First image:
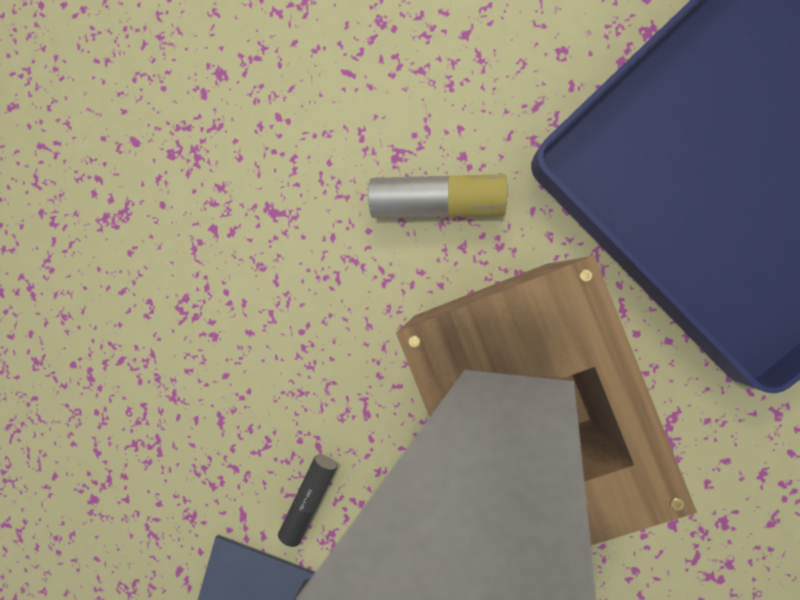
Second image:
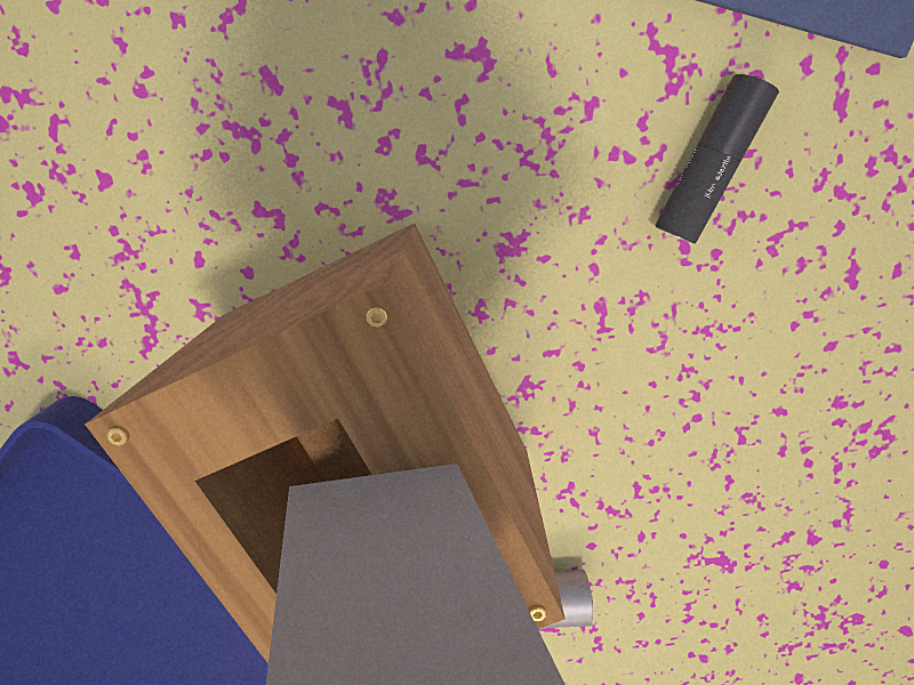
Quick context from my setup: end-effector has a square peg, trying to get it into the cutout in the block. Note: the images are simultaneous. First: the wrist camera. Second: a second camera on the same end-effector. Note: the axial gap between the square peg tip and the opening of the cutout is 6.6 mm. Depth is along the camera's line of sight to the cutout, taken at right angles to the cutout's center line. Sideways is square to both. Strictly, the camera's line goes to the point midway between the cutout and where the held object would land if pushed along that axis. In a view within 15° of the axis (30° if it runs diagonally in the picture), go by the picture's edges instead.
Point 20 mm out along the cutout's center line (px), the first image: [578, 454]
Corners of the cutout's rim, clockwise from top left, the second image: [194, 480], [337, 418], [414, 545], [279, 598]
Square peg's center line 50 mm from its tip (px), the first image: [496, 501]
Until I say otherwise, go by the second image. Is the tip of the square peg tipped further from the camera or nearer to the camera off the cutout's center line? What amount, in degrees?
Further, 8.7 degrees
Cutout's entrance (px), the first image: [563, 433]
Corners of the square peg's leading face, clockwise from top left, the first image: [468, 372], [569, 383], [563, 479], [465, 462]
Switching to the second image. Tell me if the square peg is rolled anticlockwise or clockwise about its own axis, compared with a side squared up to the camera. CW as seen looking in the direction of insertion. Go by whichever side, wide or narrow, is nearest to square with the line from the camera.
Clockwise
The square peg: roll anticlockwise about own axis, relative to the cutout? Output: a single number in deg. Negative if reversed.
-23.5
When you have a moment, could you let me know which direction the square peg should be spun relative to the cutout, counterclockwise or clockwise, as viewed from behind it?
Counterclockwise
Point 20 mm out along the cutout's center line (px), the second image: [283, 574]
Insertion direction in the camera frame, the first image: [0.11, -0.04, 0.99]
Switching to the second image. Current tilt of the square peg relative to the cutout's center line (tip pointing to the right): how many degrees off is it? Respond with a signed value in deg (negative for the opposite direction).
-10.3
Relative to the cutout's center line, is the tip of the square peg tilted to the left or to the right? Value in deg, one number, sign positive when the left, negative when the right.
+10.3
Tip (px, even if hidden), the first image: [515, 424]
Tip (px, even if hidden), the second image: [381, 544]
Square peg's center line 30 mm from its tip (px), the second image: [396, 641]
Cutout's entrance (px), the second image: [306, 513]
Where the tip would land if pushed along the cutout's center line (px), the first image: [512, 418]
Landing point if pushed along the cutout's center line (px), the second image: [384, 526]
